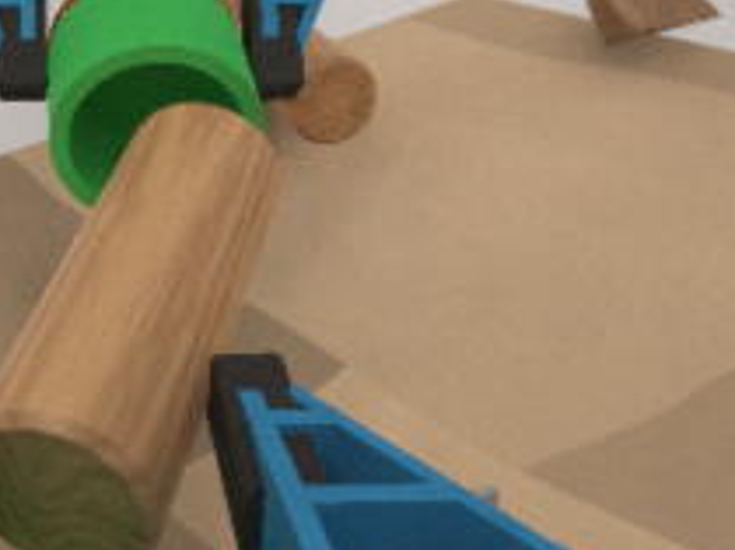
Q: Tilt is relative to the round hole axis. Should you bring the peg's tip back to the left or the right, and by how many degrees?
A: The left, 21°

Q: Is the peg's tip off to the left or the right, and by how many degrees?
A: The right, 21°

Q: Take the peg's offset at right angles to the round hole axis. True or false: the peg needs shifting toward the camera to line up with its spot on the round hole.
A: True

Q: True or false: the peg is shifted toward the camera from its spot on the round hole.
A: False

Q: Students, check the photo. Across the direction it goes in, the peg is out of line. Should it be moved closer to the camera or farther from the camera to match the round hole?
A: Closer

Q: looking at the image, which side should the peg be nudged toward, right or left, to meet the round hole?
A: left

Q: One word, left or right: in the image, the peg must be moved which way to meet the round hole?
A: left

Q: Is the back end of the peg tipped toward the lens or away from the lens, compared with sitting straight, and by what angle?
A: Toward the lens, 5°
